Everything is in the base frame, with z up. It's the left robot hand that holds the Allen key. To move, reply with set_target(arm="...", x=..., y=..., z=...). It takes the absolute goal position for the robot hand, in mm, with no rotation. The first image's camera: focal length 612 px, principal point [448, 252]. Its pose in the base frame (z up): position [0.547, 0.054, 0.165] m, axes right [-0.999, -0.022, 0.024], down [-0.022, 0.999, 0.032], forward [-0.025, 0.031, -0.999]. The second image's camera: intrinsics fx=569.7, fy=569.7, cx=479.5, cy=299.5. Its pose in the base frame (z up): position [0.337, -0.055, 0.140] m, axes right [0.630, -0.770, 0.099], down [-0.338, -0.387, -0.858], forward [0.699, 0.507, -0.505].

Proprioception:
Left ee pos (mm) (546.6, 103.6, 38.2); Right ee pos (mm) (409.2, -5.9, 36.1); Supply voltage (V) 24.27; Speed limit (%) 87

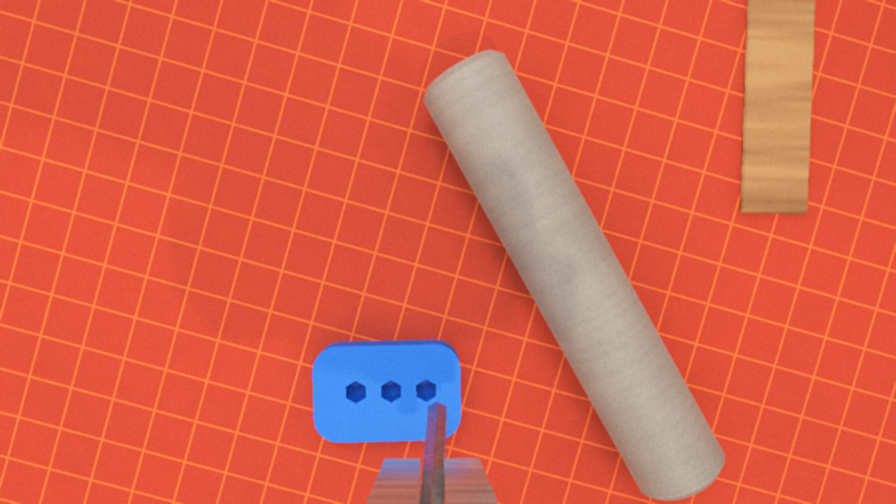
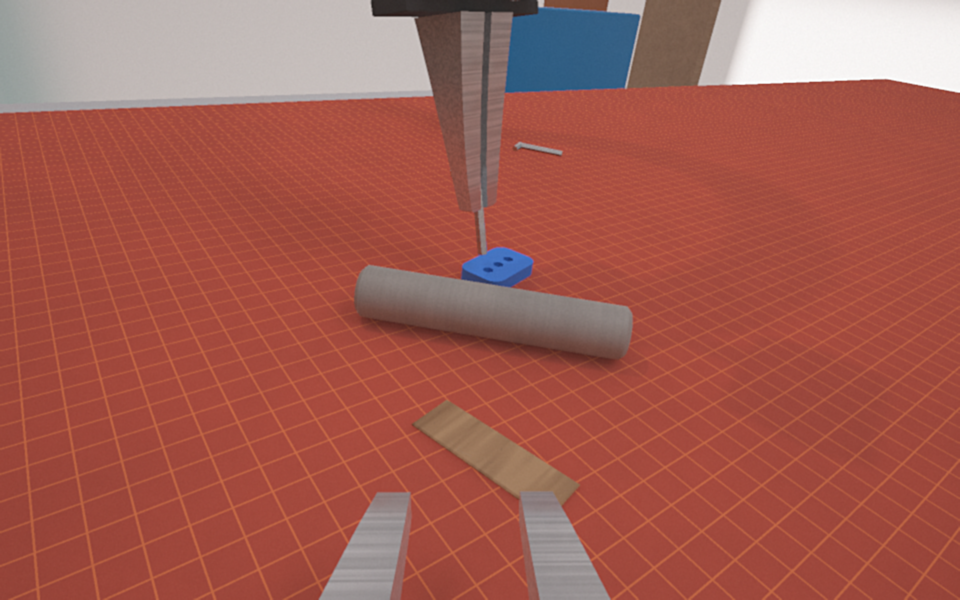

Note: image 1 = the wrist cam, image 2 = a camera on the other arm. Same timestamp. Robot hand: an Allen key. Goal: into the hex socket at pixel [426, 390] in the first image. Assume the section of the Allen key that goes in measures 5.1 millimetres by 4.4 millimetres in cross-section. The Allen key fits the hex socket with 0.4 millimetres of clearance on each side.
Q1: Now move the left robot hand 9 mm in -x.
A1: set_target(arm="left", x=537.6, y=103.6, z=38.2)
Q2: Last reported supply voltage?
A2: 24.27 V
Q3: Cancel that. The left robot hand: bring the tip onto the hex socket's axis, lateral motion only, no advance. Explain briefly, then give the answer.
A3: Now at (546.6, 103.6, 38.2)
Move by (2.9, -2.5, 0.0)
x: 546.6 + 2.9 = 549.5
y: 103.6 - 2.5 = 101.1
z: 38.2 + 0.0 = 38.2
So: set_target(arm="left", x=549.5, y=101.1, z=38.2)
